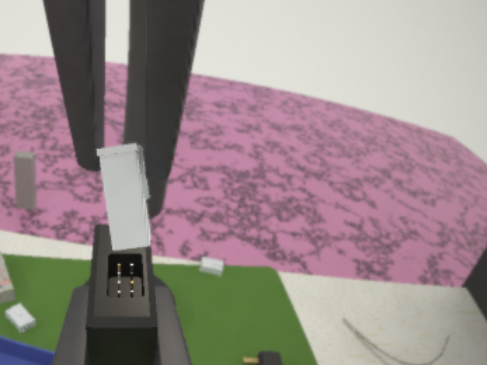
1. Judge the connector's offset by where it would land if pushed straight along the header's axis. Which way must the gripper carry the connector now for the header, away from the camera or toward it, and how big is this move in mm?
Toward the camera, 2.2 mm.
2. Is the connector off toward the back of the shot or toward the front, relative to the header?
Toward the back
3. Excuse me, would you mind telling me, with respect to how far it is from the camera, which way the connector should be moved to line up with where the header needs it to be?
Nearer the camera
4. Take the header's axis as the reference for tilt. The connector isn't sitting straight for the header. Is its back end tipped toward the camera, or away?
Away
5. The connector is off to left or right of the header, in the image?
Right
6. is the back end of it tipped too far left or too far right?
left
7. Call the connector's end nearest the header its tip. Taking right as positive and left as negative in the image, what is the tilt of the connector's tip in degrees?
9°
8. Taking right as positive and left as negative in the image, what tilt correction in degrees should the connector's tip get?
-9°
